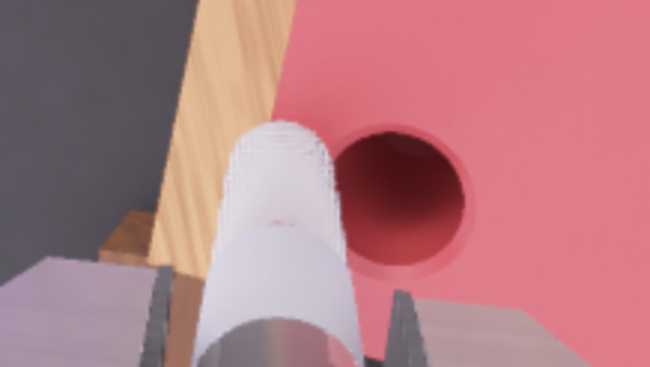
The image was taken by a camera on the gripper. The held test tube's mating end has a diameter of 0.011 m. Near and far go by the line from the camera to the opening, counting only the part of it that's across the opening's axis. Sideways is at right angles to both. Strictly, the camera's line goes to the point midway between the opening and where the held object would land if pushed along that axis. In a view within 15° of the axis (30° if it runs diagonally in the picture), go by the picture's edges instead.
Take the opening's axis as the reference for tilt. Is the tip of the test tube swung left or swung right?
It's swung left.
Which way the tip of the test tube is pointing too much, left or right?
It points too much to the left.
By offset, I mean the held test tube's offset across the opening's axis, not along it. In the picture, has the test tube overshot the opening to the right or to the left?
It has overshot to the left.
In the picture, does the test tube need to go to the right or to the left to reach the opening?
It needs to go to the right.
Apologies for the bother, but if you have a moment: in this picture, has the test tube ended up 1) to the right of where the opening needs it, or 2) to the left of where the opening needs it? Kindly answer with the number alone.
2
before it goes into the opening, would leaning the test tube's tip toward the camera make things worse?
no
